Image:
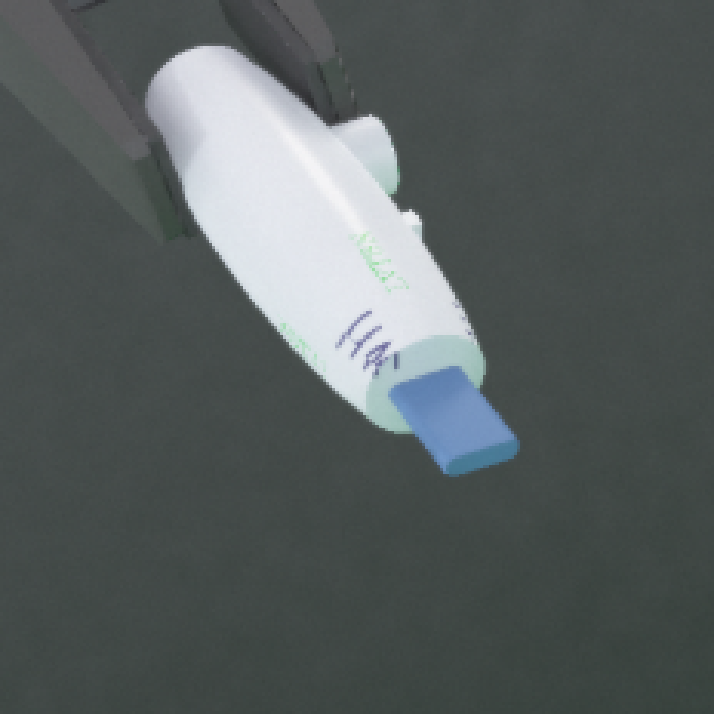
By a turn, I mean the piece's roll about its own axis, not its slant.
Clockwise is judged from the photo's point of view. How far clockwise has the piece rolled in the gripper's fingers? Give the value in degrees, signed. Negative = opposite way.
14
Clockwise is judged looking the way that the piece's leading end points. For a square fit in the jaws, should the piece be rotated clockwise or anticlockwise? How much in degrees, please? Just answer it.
clockwise, 14°
